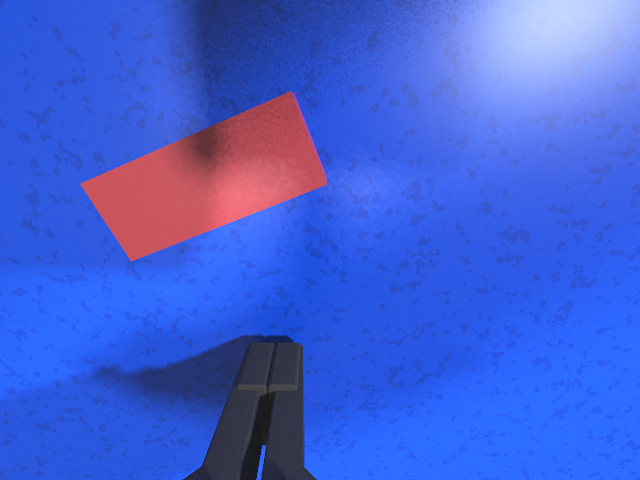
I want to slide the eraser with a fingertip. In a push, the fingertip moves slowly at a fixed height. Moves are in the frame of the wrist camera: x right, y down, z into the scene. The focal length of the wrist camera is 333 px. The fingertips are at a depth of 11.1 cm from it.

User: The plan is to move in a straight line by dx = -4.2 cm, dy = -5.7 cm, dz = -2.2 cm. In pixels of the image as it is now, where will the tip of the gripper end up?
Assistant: (107, 187)

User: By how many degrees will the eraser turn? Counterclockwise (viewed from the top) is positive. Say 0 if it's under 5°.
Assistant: -47

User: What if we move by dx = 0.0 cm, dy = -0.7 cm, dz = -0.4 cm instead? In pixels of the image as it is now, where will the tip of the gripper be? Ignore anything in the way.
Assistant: (275, 354)
